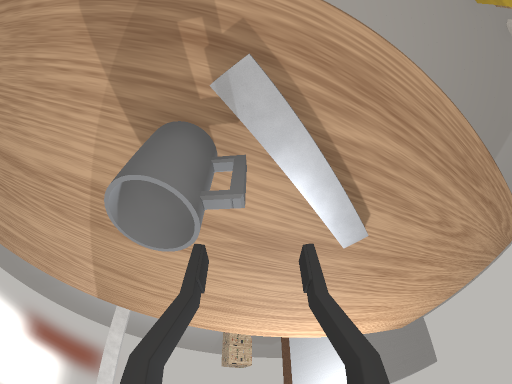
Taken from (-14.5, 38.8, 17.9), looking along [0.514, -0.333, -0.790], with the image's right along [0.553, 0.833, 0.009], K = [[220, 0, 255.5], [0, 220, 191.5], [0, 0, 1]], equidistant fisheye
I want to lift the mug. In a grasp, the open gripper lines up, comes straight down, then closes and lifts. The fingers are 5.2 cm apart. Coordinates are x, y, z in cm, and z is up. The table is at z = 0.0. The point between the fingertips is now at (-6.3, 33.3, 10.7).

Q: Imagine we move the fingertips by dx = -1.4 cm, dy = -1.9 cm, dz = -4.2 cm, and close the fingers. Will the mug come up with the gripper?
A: Yes.

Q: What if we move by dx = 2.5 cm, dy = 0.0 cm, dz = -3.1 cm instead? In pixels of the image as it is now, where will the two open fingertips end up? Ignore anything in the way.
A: (236, 235) and (308, 234)

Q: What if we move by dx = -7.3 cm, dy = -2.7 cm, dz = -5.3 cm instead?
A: (125, 141) and (194, 136)

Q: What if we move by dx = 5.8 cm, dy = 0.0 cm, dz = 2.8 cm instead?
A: (264, 328) and (339, 322)

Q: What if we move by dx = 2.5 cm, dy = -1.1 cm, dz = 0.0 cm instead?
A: (221, 277) and (300, 276)

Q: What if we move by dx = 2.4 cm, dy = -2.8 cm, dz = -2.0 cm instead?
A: (205, 258) and (276, 259)

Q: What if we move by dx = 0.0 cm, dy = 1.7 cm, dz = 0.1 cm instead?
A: (230, 243) and (328, 241)

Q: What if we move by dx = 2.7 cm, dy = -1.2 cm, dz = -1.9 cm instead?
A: (224, 256) and (297, 255)

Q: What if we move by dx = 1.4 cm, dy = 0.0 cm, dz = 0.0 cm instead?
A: (223, 264) and (310, 263)
